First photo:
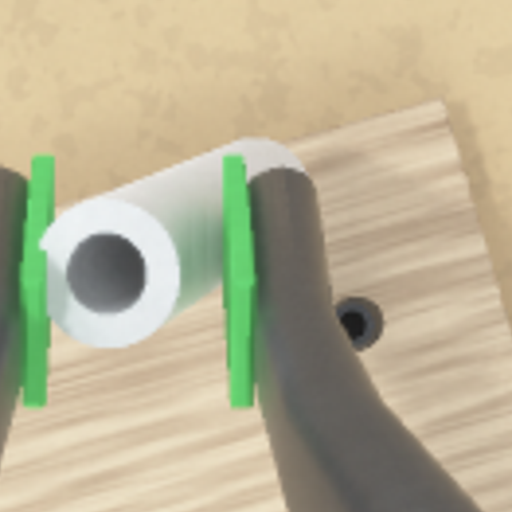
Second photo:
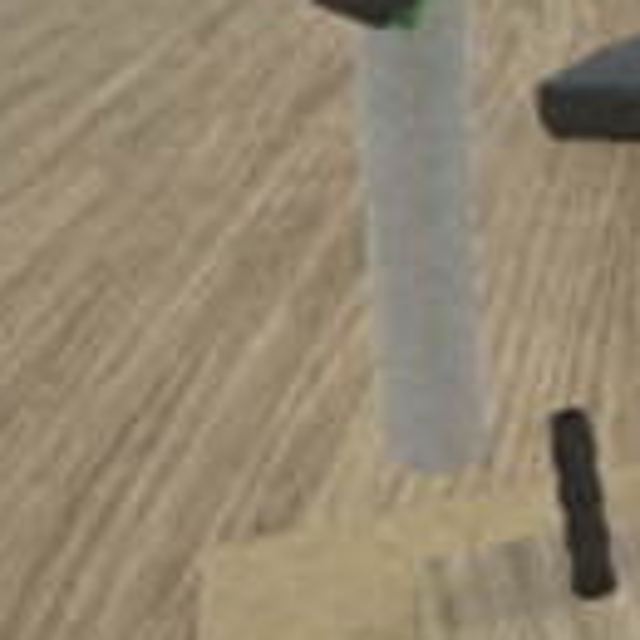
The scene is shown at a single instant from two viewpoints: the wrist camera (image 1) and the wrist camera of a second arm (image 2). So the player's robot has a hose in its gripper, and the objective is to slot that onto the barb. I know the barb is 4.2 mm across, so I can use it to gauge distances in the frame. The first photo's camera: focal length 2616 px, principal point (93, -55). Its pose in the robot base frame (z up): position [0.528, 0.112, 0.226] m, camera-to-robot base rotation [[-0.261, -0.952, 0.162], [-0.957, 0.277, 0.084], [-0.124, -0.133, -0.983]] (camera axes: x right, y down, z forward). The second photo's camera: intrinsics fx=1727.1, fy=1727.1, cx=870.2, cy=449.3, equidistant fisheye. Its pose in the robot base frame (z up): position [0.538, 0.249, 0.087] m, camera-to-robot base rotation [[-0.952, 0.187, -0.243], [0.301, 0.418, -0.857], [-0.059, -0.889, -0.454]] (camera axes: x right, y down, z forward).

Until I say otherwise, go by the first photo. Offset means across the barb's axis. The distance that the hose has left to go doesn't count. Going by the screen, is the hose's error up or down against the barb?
The error is up on the screen.

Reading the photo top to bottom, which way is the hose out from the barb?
Toward the top

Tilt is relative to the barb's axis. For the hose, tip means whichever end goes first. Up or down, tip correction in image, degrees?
Down 7°

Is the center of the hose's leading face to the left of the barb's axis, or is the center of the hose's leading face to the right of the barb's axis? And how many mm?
Left, 7 mm

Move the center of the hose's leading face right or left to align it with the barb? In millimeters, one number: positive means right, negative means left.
+7

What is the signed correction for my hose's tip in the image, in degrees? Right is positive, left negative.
-6°

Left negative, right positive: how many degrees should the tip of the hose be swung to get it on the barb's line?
-6°
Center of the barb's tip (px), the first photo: (352, 325)
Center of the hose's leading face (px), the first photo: (256, 192)
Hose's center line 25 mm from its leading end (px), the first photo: (195, 225)
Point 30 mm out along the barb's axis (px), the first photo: (339, 329)
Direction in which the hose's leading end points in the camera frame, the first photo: [0.22, 0.01, 0.98]
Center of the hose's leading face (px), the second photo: (435, 448)
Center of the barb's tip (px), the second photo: (568, 415)
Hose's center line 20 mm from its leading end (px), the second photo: (421, 221)
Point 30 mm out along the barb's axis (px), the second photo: (520, 65)
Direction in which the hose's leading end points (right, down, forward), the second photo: [-0.07, 0.84, 0.54]
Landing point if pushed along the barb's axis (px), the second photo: (438, 462)
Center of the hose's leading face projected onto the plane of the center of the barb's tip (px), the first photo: (257, 193)

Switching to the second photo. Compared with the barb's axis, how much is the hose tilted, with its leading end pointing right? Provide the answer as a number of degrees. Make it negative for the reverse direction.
-6

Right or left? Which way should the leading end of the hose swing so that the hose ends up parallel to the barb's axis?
Right
